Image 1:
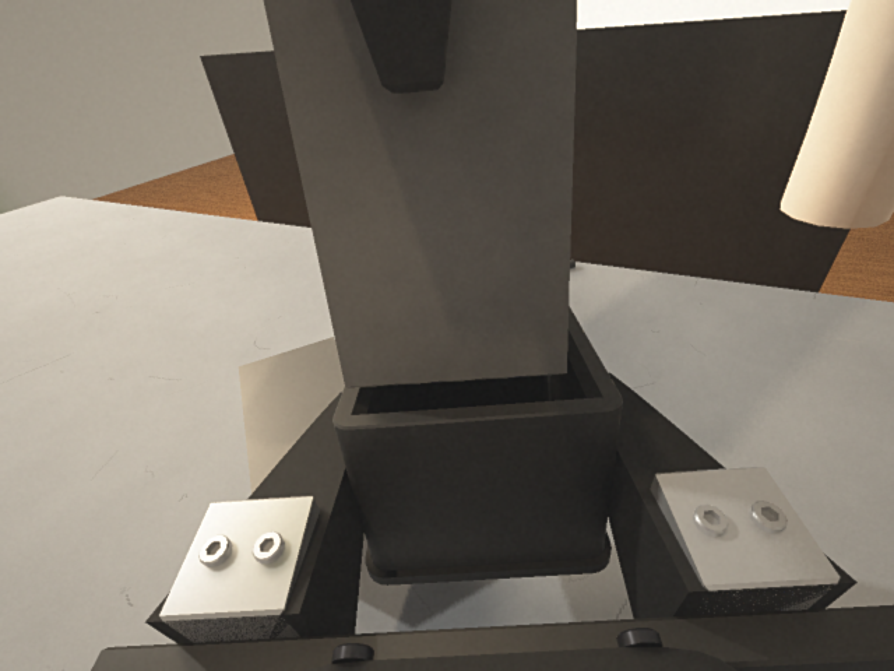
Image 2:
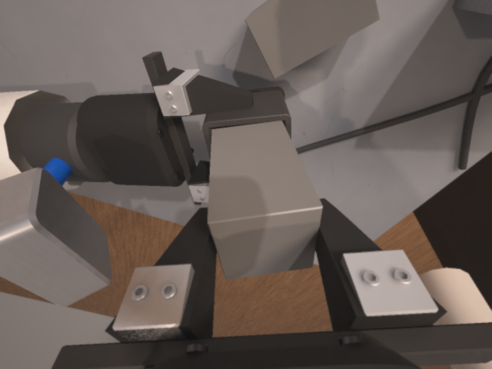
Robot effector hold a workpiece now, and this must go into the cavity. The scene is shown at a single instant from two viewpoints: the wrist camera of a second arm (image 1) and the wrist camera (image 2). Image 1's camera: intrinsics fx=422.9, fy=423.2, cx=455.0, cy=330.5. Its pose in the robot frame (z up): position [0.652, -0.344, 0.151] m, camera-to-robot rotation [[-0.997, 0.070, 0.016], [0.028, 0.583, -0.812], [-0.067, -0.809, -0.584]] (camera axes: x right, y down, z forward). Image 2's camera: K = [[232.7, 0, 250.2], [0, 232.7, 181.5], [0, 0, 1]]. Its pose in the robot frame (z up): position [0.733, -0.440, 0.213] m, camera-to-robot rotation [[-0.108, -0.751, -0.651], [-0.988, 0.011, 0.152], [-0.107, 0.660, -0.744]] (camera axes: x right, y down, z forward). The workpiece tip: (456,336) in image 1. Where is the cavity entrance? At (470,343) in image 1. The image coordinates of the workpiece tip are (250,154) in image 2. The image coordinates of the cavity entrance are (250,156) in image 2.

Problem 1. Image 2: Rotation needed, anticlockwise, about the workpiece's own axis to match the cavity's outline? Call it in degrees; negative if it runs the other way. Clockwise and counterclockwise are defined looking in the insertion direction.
1

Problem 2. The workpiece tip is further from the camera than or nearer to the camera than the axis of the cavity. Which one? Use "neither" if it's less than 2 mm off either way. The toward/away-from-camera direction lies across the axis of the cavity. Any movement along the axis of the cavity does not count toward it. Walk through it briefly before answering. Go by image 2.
Image 2: leading end at (250,154), cavity at (250,156)
Image 1: leading end at (456,336), cavity at (470,343)
Let g be the gap along the axis, d the offset away from image 2's camera, and s the offset to the right in image 2
s ≈ -0.1 mm
In image 2 it looks -1.6 mm out along the axis: 0.55 g + 0.83 d = -1.6
In image 1 it looks 1.7 mm out along the axis: 0.87 g - 0.03 d + 0.5 s = 1.7
Solving: g = 1.9 mm, d = -3.2 mm
Answer: Nearer

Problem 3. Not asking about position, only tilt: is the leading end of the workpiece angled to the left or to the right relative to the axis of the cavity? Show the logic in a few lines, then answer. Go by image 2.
Leading end at (250,154)
50 mm back along its center line: (261,214)
If it were straight, that would be at (252,215)
The difference has a component of 9.4 px to the right
At about 2.24 px/mm, that's 9.4 / 2.24 = 4.2 mm
Its back end leans asin(4.2 / 50) = 5° that way, so its leading end points to the left
Answer: Left

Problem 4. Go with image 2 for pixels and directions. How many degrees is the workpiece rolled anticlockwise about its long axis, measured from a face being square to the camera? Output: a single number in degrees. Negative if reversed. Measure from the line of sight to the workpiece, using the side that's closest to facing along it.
-4

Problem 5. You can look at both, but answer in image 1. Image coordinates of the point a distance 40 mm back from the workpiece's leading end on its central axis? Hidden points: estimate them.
(438,136)

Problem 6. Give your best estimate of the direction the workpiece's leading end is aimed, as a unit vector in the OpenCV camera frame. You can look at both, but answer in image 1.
[0.08, 0.91, 0.40]

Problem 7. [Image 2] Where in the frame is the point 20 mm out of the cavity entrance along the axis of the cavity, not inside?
(250,176)

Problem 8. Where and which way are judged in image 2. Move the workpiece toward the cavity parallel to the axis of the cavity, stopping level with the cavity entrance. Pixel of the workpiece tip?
(250,152)

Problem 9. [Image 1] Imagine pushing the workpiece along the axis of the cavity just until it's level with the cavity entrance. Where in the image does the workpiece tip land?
(456,344)
